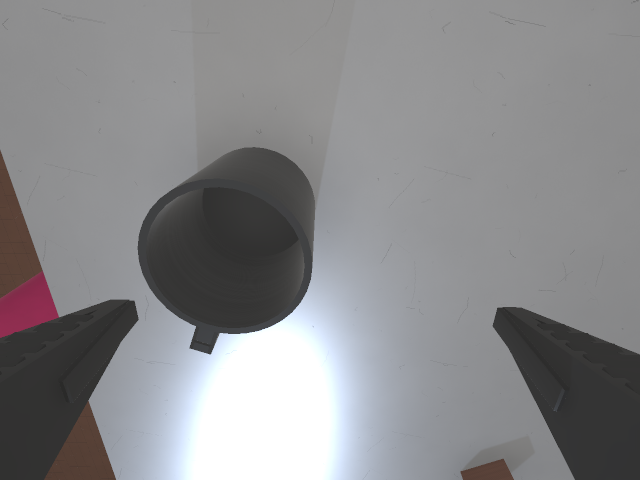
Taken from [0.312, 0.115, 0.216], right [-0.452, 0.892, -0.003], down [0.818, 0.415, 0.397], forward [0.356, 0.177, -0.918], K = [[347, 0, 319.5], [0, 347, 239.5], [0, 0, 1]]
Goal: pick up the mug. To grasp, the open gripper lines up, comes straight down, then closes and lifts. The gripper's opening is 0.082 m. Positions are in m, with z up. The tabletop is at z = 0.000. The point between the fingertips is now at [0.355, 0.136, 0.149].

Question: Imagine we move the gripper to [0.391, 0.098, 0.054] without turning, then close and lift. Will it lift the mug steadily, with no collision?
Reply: No
